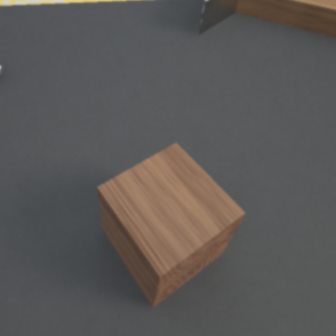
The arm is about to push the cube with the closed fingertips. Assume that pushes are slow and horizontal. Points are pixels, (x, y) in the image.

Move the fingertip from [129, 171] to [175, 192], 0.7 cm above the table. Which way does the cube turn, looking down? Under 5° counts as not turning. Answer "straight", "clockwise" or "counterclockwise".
clockwise
